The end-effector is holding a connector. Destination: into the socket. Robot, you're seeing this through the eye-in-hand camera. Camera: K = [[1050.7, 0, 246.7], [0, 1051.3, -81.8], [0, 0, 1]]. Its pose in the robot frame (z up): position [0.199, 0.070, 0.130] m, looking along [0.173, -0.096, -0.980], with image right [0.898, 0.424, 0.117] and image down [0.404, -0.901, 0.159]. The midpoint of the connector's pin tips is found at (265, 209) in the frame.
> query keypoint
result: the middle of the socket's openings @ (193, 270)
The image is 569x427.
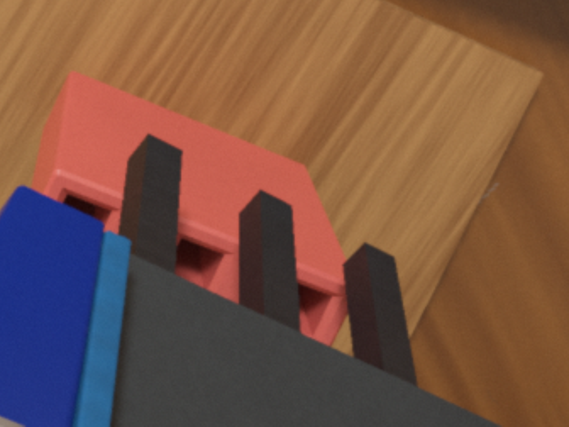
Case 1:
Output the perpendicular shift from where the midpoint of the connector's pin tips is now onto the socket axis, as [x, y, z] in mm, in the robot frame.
[-2.5, -9.8, 0.0]
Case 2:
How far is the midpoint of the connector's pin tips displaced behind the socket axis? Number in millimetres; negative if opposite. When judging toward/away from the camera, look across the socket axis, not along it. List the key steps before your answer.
Leading end at (265, 209), socket at (193, 270)
Gap along the axis ≈ 4.1 mm
Pushed straight in, it lands at (259, 191)
Its miss has a component of 61.2 px toward the viewer
Scale that way ≈ 9.6 px/mm
Offset = 61.2 / 9.6 = 6.4 mm
Answer: -6.4
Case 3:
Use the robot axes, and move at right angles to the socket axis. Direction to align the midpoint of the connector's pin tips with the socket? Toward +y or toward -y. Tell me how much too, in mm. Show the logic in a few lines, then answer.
Move to the right ≈ -7.9 mm, along [0.80, 0.60, 0.00]
Move away from the viewer ≈ 6.4 mm, along [0.60, -0.80, 0.00]
y: -7.9 × 0.6 + 6.4 × -0.8 = -9.9 mm
Answer: -y, 9.9 mm
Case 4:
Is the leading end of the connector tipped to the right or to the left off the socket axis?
Right
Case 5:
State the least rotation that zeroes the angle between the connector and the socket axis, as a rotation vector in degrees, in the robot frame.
[-20, -3, 0]
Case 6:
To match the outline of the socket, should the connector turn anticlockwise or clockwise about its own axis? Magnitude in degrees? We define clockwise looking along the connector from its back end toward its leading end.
Anticlockwise, 7°
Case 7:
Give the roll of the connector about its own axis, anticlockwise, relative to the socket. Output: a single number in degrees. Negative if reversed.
-7
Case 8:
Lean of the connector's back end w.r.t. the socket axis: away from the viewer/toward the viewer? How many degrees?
Away, 18°
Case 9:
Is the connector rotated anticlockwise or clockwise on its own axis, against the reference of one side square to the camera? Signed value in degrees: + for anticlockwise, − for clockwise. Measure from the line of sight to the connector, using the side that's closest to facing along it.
-36
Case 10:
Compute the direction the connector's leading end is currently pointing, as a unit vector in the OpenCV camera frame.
[-0.01, -0.47, 0.88]
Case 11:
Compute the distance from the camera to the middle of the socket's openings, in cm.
10.8 cm
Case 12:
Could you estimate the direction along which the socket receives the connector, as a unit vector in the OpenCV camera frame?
[-0.12, -0.16, 0.98]
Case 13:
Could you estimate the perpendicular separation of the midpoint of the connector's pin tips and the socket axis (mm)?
10.1 mm
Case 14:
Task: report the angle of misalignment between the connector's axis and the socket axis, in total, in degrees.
20°
